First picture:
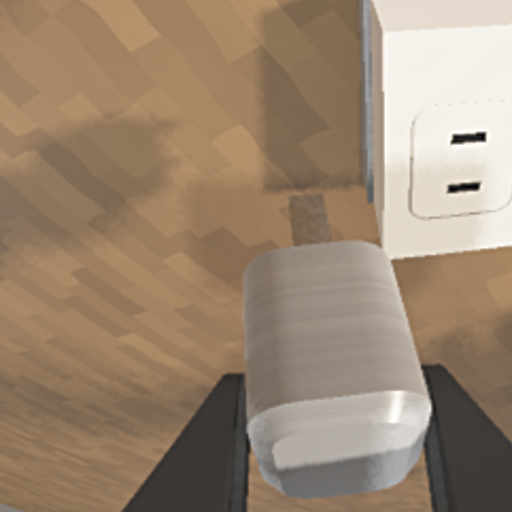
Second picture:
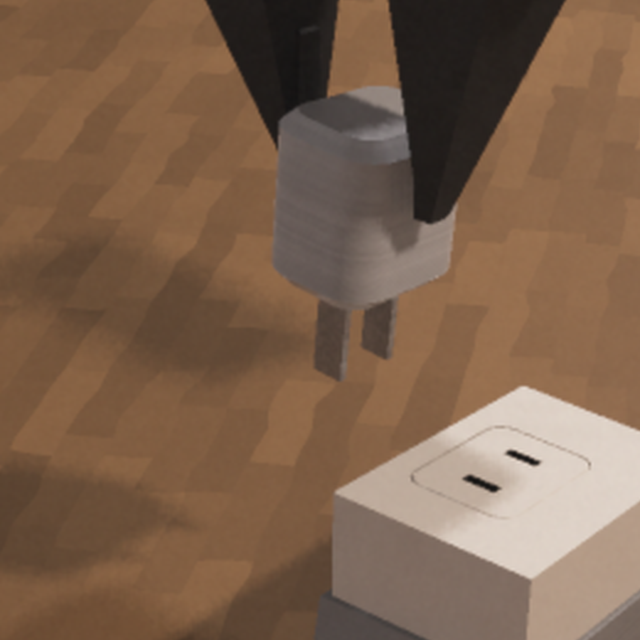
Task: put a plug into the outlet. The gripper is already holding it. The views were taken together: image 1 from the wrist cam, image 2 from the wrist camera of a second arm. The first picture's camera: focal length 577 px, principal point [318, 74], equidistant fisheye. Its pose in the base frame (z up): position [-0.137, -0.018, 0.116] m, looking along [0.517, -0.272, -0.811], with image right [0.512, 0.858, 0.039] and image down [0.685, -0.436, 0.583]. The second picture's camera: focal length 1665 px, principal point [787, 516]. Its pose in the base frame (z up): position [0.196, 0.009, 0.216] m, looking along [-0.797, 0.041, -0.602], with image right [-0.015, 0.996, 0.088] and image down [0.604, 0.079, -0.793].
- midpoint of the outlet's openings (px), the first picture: [466, 163]
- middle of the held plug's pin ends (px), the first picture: [307, 221]
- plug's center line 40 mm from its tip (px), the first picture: [335, 409]
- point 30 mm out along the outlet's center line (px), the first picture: [507, 271]
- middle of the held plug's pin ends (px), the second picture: [353, 364]
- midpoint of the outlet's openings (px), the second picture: [502, 470]
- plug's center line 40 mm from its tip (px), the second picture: [371, 162]
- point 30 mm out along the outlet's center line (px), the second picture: [513, 320]
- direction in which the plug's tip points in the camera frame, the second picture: [-0.22, 0.82, 0.53]
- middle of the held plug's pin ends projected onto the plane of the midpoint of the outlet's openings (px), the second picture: [352, 415]
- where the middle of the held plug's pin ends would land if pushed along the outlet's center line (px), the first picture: [306, 185]
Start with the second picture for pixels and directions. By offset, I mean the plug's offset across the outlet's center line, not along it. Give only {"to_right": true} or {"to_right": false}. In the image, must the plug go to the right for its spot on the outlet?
{"to_right": true}
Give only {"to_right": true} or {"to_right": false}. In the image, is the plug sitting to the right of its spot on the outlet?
{"to_right": false}
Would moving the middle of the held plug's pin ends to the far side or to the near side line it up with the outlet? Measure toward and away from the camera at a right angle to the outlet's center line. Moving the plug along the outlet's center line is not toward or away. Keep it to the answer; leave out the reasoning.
near side
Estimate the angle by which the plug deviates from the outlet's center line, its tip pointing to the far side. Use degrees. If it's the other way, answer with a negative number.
3
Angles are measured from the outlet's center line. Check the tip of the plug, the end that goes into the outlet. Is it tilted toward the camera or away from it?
Away from it
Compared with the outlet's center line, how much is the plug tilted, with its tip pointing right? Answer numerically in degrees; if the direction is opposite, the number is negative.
-4
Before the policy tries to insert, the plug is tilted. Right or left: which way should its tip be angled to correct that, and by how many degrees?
Right, 4 degrees
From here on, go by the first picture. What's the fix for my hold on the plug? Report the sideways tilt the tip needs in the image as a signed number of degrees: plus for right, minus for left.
4°
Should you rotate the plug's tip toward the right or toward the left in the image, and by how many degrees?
Toward the right, 4°
